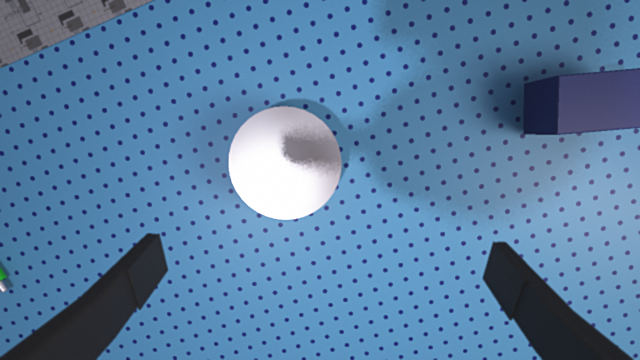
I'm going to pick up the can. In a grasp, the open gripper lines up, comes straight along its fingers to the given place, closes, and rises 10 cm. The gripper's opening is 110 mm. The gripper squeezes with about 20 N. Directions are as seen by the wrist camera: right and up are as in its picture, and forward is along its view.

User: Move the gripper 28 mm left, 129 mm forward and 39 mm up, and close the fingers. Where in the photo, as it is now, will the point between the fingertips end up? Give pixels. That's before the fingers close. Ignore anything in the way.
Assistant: [284, 163]

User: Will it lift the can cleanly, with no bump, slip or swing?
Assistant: Yes

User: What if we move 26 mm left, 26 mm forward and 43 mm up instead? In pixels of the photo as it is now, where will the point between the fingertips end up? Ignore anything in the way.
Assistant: [261, 138]

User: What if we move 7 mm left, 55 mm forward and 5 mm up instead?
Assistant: [308, 219]

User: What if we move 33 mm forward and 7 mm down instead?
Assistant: [323, 254]

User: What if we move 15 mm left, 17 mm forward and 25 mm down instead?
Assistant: [285, 308]

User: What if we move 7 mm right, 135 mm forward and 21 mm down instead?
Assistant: [331, 240]

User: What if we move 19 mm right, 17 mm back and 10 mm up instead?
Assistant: [391, 235]

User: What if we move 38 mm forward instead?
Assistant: [323, 235]

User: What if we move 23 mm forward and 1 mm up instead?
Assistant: [323, 241]
